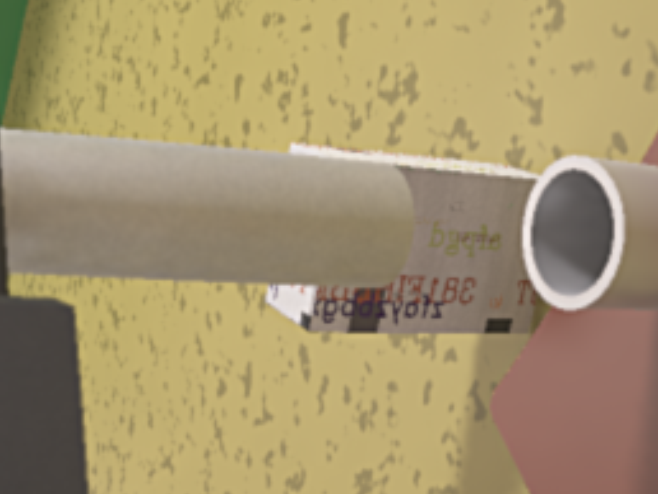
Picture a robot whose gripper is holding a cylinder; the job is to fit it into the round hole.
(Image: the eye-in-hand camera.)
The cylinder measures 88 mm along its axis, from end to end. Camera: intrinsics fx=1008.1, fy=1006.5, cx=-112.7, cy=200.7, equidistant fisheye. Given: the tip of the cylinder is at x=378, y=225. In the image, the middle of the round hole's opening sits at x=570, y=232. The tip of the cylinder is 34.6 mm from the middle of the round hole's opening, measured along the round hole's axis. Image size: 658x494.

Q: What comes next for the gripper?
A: It's lined up and straight, so slide it straight in.
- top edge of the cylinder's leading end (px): x=381, y=162
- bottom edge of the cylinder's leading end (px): x=373, y=287
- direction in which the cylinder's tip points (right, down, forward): [0.99, 0.06, 0.11]
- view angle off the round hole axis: 45 degrees
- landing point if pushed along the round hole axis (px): x=572, y=237
